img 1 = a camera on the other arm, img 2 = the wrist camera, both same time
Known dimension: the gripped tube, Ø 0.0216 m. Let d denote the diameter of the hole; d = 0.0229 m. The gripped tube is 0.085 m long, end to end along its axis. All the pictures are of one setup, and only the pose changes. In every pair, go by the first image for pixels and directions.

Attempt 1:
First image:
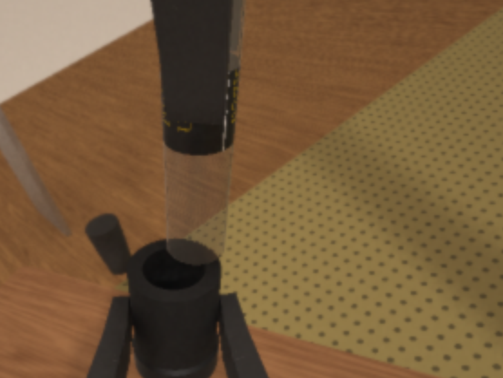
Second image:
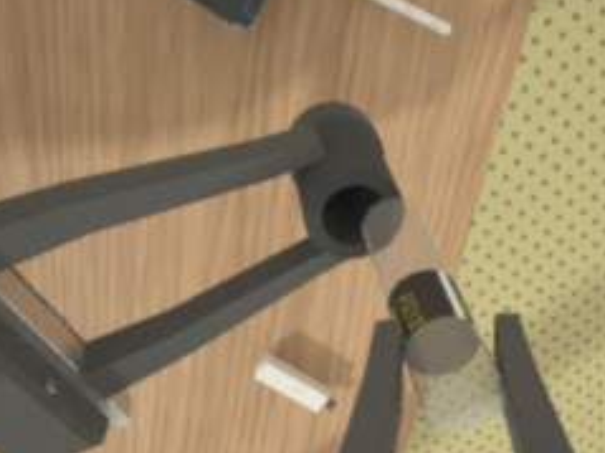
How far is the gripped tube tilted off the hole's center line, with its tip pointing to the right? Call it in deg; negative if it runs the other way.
0
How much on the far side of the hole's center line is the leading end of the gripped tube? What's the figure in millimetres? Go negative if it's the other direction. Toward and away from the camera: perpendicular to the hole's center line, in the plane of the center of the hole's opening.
11
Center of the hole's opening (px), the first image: [173, 267]

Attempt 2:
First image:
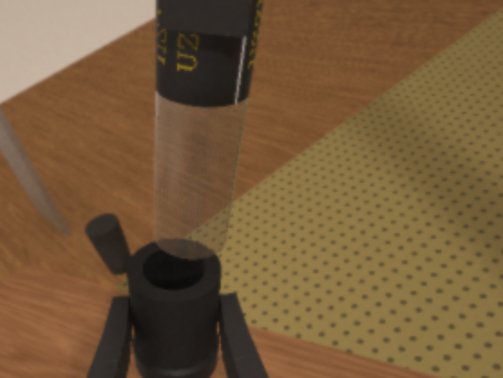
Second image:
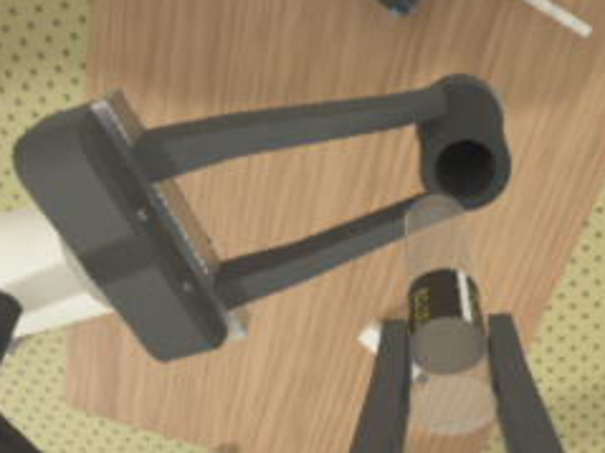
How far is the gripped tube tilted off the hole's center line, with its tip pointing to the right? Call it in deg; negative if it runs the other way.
-3
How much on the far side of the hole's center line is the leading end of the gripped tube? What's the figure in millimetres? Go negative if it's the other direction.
-13
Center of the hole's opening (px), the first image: [173, 267]

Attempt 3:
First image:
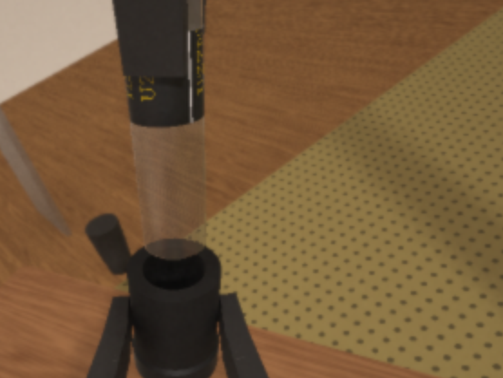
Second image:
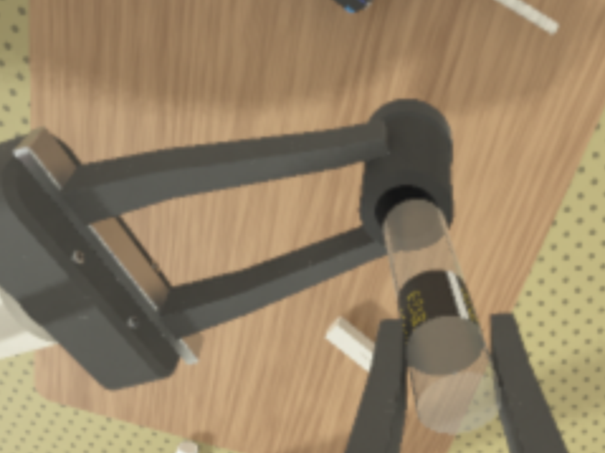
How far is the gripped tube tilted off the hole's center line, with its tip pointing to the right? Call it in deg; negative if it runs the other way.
2
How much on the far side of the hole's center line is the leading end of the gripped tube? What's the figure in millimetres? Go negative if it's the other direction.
3
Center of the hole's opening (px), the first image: [173, 267]

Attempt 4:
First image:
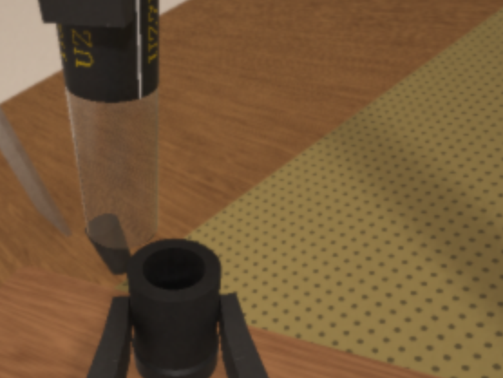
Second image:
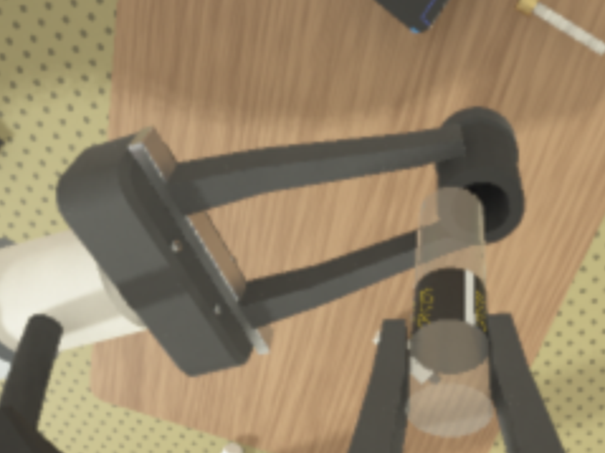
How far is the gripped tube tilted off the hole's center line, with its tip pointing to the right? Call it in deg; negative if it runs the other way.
-3
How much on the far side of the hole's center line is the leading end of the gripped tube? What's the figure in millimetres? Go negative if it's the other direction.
-8
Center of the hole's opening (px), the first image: [173, 267]

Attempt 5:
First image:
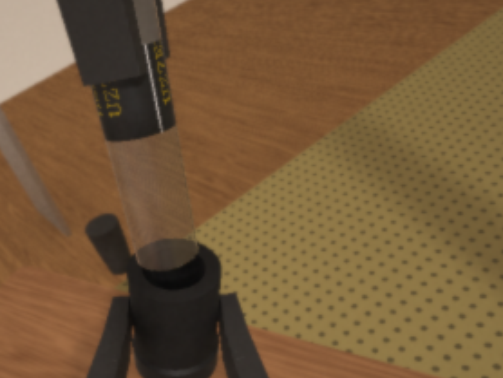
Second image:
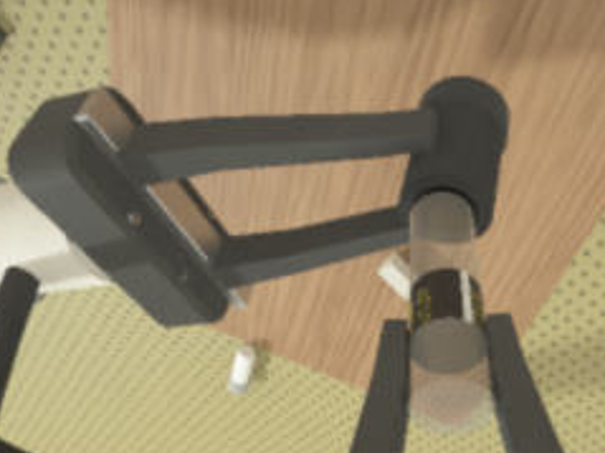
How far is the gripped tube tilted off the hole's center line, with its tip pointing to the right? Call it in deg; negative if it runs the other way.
9
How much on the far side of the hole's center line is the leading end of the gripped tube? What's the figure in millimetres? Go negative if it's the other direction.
0
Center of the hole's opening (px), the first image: [173, 267]

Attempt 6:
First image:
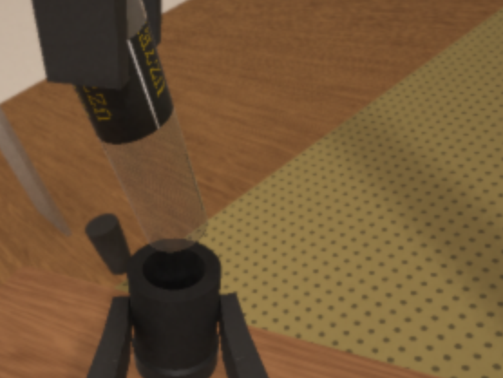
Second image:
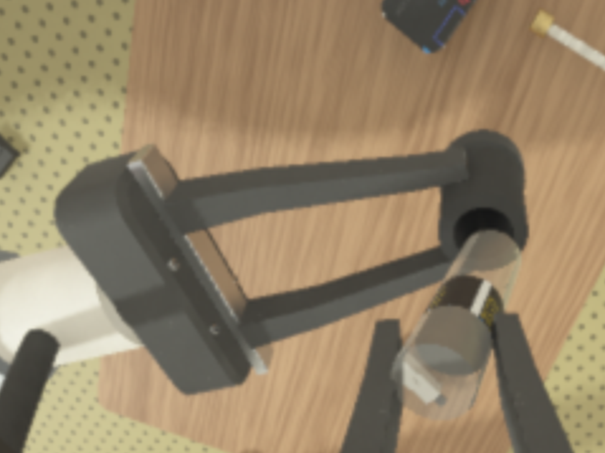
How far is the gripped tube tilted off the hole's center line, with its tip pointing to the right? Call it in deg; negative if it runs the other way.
15
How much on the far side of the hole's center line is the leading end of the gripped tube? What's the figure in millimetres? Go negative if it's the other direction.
3
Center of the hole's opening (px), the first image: [173, 267]
